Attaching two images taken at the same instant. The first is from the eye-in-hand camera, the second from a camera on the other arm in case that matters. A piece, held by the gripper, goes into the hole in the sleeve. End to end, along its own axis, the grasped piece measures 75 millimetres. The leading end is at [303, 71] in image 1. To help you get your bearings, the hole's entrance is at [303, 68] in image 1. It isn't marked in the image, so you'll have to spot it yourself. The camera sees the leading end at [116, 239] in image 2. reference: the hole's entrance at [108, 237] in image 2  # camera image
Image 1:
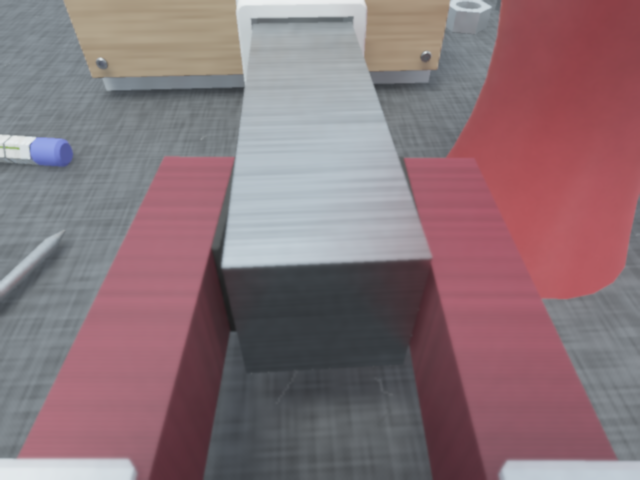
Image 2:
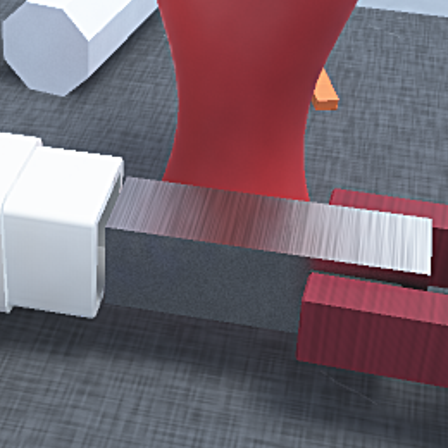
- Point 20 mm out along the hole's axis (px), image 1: [307, 106]
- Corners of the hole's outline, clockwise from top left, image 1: [250, 17], [353, 16], [348, 110], [260, 112]
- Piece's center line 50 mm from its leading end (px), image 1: [315, 198]
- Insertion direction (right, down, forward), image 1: [-0.07, -0.71, 0.71]
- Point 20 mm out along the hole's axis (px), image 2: [187, 249]
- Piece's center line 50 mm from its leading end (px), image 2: [317, 269]
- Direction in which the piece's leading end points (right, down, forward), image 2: [-0.98, -0.15, 0.15]
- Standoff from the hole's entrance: 2 mm
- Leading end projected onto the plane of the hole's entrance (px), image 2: [108, 238]
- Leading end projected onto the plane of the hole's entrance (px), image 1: [303, 68]
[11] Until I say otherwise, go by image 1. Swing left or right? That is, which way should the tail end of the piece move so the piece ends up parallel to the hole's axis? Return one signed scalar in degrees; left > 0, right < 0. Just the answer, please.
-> 0.0
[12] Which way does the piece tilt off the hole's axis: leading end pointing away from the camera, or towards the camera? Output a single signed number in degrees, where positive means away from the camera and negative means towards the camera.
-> +0.3
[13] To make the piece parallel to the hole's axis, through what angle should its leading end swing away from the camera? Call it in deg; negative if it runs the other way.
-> -0.3
